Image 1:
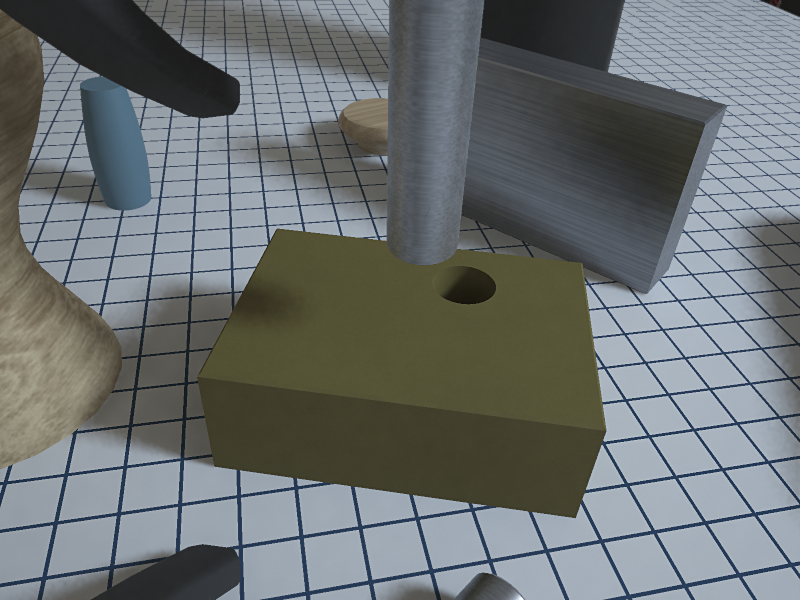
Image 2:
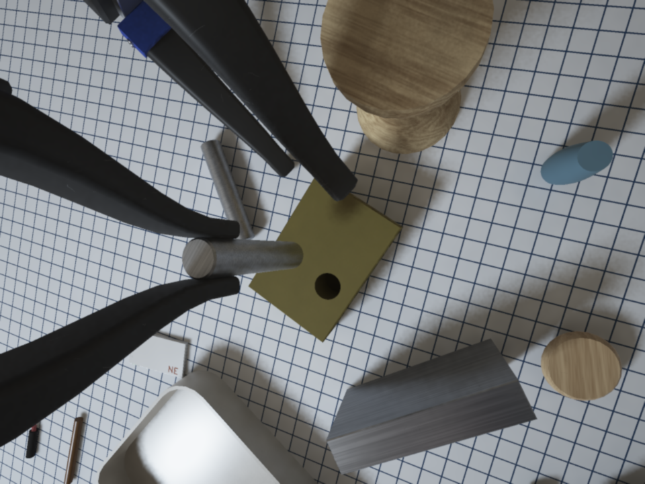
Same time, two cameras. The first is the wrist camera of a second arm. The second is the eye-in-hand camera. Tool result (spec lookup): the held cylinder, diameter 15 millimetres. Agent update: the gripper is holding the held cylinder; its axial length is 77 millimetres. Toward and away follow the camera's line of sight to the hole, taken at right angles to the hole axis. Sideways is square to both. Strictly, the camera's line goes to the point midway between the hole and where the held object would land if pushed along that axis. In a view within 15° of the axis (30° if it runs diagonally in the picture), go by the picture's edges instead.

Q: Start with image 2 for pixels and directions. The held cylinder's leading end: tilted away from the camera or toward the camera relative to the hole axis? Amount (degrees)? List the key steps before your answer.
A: If it were straight, the held cylinder would be seen about 21° from end-on
It's seen about 25° from end-on
Its back end leans 25 - 21 = 4° away from the camera, so its leading end points toward the camera
Final answer: toward, 4°
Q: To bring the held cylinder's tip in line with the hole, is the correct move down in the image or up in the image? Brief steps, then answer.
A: Leading end at (291, 255), hole at (327, 286)
Gap along the axis ≈ 26.1 mm
Pushed straight in, it lands at (305, 251)
Its miss has a component of 40.8 px up in the image
Scale that way ≈ 1.6 px/mm
Offset = 40.8 / 1.6 = 25.5 mm
Final answer: down
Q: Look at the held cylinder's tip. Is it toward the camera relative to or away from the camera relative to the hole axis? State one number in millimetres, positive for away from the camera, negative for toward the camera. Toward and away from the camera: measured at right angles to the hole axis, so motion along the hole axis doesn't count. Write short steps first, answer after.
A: Image 2: leading end at (291, 255), hole at (327, 286)
Image 1: leading end at (422, 244), hole at (464, 284)
Let g be the gap along the axis, d the offset away from image 2's camera, and s the offset downward in image 2
s ≈ -25.4 mm
In image 2 it looks 6.2 mm out along the axis: 0.3 g + 0.94 d + 0.19 s = 6.2
In image 1 it looks 7.2 mm out along the axis: 0.81 g - 0.29 d + 0.51 s = 7.2
Solving: g = 26.1 mm, d = 3.4 mm
Final answer: 3.4
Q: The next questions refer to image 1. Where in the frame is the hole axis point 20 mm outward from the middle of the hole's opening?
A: (472, 218)
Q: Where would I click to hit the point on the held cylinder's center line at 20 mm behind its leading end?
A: (426, 162)
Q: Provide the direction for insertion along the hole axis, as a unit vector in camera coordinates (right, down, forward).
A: [-0.05, 0.79, 0.61]
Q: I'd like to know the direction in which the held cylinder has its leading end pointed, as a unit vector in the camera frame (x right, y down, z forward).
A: [-0.02, 0.72, 0.70]
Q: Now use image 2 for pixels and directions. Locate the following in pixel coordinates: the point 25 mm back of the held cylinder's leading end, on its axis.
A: (269, 255)
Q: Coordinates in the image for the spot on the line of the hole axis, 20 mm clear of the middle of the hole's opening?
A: (318, 292)
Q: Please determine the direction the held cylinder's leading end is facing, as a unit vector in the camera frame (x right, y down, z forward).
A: [0.34, 0.02, 0.94]
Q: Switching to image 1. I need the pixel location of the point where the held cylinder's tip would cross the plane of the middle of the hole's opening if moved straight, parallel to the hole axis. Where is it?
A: (414, 338)
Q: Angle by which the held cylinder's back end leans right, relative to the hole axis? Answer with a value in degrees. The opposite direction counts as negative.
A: -1
